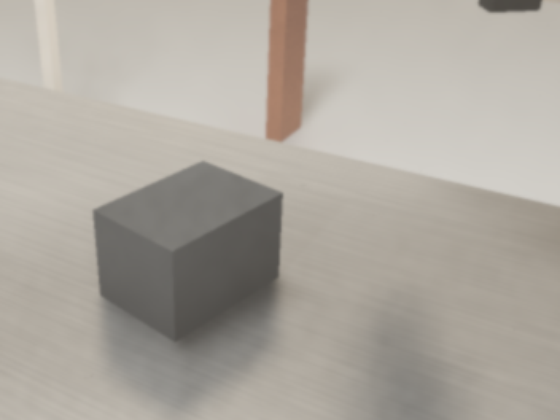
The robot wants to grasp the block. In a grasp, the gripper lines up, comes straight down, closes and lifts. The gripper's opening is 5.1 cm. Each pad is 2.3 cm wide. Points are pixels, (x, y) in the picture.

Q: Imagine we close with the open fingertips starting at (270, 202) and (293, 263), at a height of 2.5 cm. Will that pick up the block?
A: No.
